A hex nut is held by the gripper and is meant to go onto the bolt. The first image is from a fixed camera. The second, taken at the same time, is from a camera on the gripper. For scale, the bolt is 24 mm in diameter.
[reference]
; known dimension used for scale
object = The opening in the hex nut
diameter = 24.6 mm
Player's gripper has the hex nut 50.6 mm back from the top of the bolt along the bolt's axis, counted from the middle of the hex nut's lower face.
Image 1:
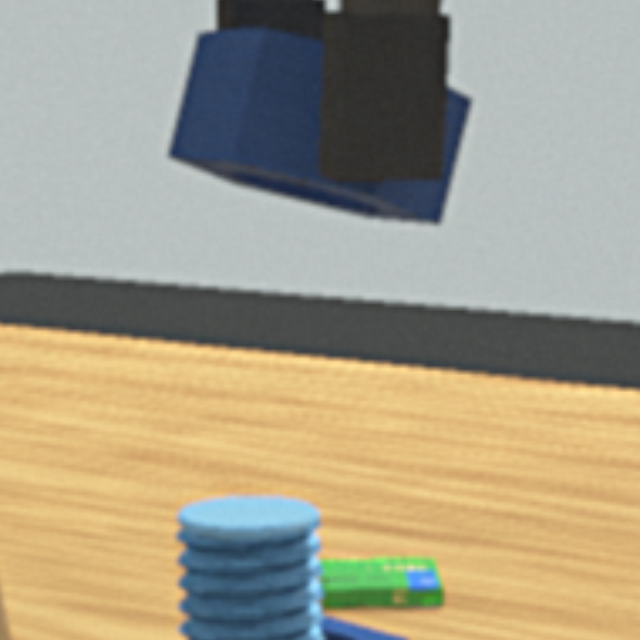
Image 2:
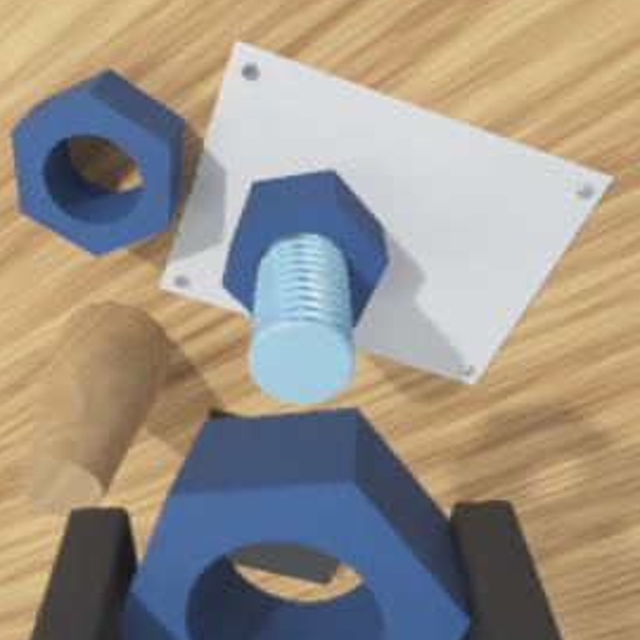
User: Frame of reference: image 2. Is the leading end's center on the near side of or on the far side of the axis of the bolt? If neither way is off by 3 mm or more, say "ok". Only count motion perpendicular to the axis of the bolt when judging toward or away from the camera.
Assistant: near side

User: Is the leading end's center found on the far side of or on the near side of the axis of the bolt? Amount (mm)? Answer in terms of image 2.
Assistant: 10.2 mm to the near side

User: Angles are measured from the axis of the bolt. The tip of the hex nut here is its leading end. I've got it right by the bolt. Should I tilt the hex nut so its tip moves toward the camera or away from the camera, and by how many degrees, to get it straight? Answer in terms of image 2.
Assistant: Tip toward the camera, 18°

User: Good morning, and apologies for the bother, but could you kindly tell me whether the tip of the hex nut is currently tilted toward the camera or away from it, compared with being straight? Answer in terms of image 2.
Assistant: Away

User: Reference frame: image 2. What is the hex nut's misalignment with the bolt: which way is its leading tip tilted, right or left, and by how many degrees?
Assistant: Right, 5 degrees

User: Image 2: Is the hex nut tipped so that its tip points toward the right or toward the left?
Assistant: Its tip points toward the right.
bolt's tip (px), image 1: [247, 511]
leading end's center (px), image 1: [303, 191]
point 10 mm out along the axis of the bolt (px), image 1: [246, 450]
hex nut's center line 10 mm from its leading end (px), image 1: [318, 129]
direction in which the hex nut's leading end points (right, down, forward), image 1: [-0.24, 0.97, 0.02]
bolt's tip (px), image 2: [301, 366]
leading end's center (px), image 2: [299, 530]
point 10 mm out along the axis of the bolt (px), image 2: [300, 397]
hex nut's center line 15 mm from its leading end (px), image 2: [288, 599]
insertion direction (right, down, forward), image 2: [0.05, -0.55, 0.84]
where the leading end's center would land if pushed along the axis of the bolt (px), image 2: [304, 328]
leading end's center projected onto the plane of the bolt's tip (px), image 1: [309, 506]
